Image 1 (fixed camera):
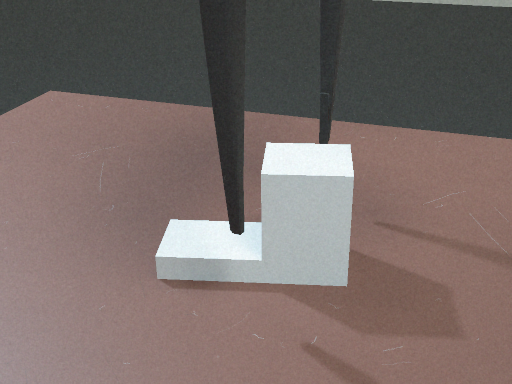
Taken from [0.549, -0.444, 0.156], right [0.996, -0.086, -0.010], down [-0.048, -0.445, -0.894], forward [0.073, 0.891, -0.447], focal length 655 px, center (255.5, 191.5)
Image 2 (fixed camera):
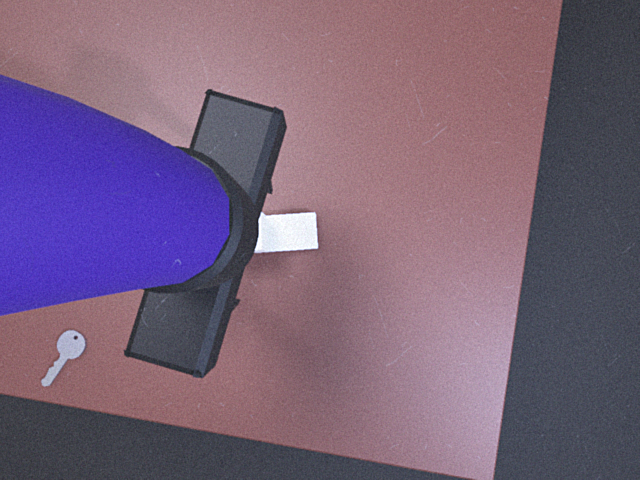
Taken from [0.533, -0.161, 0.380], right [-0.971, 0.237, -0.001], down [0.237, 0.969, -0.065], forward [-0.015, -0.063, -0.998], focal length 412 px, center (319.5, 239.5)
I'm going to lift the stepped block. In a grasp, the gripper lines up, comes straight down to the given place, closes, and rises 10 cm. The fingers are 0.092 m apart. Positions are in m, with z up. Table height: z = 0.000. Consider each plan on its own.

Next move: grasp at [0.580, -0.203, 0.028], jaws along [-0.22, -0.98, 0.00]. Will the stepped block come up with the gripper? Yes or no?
Yes

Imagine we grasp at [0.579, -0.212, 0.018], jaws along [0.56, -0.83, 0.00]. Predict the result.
It slips out as the fingers close.

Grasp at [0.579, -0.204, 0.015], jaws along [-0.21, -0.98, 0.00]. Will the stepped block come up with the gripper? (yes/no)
yes

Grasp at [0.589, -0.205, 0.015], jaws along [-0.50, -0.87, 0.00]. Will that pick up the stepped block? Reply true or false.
true

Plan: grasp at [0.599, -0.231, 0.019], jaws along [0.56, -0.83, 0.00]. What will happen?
A finger hits the stepped block on the way in.

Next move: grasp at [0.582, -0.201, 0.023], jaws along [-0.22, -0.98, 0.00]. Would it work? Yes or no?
Yes

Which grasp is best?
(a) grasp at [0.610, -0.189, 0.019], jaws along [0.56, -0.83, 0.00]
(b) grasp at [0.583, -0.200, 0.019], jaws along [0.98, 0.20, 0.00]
(b)

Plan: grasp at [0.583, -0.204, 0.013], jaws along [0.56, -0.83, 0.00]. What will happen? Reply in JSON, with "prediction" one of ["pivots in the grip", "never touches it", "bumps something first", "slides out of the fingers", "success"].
{"prediction": "slides out of the fingers"}

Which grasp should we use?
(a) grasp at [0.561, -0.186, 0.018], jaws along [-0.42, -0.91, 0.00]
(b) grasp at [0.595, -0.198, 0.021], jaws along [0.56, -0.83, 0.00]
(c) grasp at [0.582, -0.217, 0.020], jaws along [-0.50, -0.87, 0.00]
(c)
